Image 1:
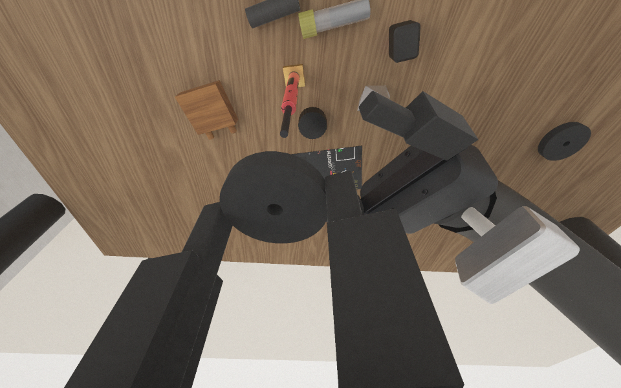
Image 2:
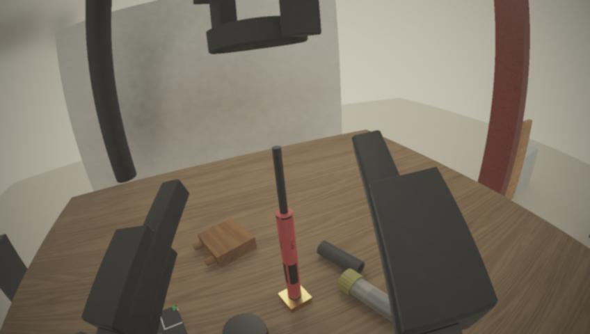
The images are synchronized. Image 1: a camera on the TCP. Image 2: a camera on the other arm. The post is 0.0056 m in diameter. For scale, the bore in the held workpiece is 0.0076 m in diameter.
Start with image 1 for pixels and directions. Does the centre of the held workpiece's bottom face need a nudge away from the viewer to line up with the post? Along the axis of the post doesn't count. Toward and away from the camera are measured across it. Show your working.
Image 1: leading end at (277, 194), post at (284, 134)
Image 2: leading end at (258, 46), post at (276, 147)
Let g be the gap along the axis, d the offset away from image 1's camera, and s the offset to the right in image 1
s ≈ 2.2 mm
In image 1 it looks 29.9 mm out along the axis: 0.45 g + 0.89 d - 0.01 s = 29.9
In image 2 it looks 53.1 mm out along the axis: 0.94 g - 0.05 d - 0.34 s = 53.1
Solving: g = 57.5 mm, d = 4.5 mm
Answer: No
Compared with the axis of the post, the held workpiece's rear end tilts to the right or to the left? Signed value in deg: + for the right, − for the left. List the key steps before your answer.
Leading end at (277, 194)
10 mm back along its center line: (275, 208)
If it were straight, that would be at (275, 208)
The difference has a component of 0.7 px to the left
At about 2.12 px/mm, that's 0.7 / 2.12 = 0.3 mm
Its rear end leans asin(0.3 / 10) = 2° that way, so its leading end points to the right
Answer: -2
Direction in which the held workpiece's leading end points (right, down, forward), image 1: [0.04, -0.66, 0.75]
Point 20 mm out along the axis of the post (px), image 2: (272, 113)
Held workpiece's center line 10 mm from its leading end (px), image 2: (256, 27)
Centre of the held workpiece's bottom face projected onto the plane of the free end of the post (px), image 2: (269, 149)
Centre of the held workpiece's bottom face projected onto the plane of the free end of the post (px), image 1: (286, 140)
